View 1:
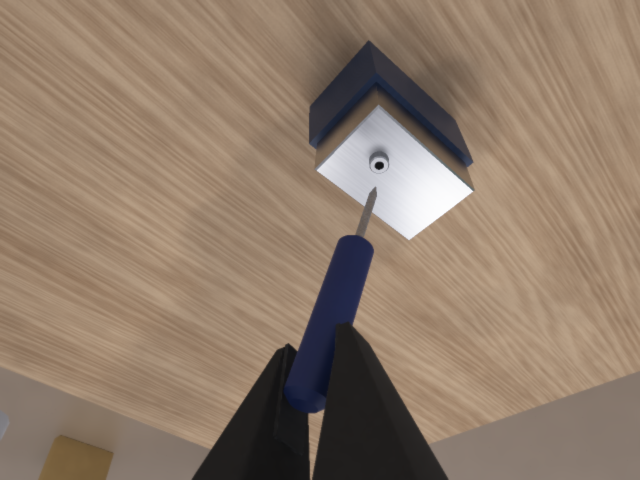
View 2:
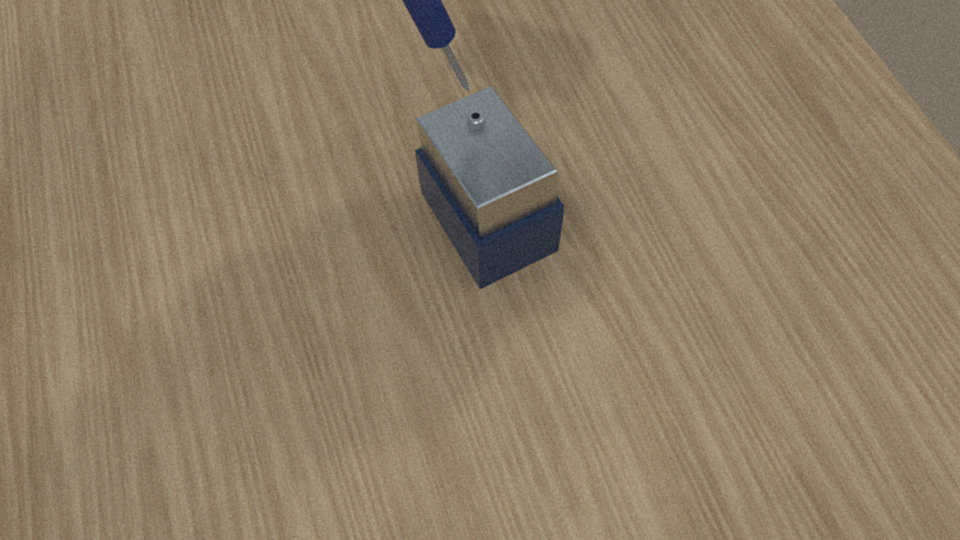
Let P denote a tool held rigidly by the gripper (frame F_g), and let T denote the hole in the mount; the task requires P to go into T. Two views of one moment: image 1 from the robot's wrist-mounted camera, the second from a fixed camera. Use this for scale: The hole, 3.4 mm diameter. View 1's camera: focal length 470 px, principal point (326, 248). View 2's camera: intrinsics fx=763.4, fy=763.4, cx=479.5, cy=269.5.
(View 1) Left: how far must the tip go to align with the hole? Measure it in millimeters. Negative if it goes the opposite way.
-1.8

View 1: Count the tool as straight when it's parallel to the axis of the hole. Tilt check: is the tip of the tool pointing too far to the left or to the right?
right

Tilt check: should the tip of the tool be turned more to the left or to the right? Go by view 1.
left

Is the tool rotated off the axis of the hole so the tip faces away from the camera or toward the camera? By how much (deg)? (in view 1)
toward, 5.9°

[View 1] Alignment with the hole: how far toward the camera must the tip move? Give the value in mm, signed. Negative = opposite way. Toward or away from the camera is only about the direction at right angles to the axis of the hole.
0.2
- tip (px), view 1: (375, 186)
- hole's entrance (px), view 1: (379, 165)
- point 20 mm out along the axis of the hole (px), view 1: (382, 199)
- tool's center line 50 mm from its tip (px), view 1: (334, 311)
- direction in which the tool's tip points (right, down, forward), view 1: [0.28, -0.73, 0.63]
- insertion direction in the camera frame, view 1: [0.04, -0.66, 0.75]
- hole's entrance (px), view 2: (475, 115)
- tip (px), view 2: (468, 91)
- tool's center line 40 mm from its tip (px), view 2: (425, 7)
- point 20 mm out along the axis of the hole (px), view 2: (472, 75)
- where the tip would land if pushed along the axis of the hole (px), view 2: (470, 115)
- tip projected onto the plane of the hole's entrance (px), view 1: (374, 166)
